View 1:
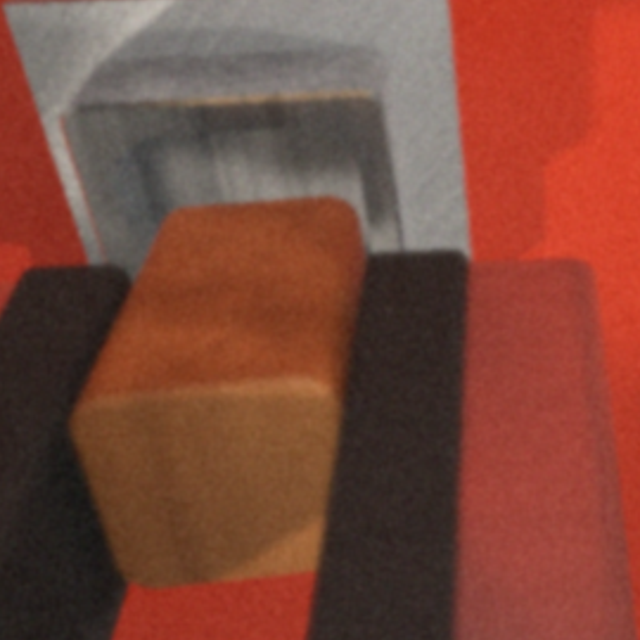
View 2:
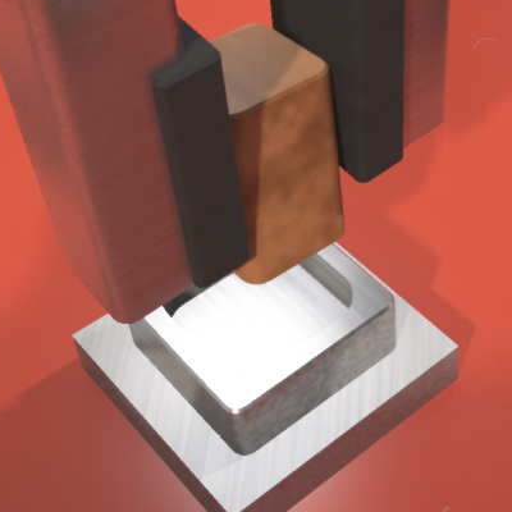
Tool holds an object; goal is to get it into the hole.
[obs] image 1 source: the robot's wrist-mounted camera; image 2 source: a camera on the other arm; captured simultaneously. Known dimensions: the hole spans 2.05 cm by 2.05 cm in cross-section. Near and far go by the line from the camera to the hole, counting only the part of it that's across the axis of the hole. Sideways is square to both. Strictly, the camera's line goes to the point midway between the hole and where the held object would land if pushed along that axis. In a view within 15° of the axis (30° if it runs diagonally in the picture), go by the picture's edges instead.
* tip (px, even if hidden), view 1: (273,283)
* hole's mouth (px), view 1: (250,235)
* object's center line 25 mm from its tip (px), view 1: (224,490)
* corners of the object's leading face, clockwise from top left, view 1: (162,210), (352,195), (374,348), (200,364)
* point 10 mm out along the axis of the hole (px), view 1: (230,302)
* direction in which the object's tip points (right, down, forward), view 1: [-0.14, -0.48, 0.87]
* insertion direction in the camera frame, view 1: [-0.10, -0.56, 0.82]
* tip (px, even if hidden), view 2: (268,233)
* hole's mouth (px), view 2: (257,295)
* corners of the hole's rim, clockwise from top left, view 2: (146,292), (273,215), (369,298), (239,387)
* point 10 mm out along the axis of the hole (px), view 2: (249,242)
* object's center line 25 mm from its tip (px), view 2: (243,67)
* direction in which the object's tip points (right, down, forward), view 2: [0.02, 0.80, 0.60]
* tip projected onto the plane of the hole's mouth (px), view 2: (275,278)
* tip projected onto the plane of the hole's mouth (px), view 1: (288,225)
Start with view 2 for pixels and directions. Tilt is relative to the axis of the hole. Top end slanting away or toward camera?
away
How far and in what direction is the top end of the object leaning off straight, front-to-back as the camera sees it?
5° away from the camera
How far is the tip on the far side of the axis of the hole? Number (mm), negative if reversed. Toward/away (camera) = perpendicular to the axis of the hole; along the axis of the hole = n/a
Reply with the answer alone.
2
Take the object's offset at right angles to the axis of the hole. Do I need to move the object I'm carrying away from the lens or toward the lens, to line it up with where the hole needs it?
I need to move it toward the lens.
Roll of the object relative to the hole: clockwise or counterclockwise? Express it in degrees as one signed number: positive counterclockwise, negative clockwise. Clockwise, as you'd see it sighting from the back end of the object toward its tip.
0
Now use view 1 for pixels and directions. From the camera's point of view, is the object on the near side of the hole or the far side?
The near side.
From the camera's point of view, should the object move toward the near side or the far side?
Toward the far side.
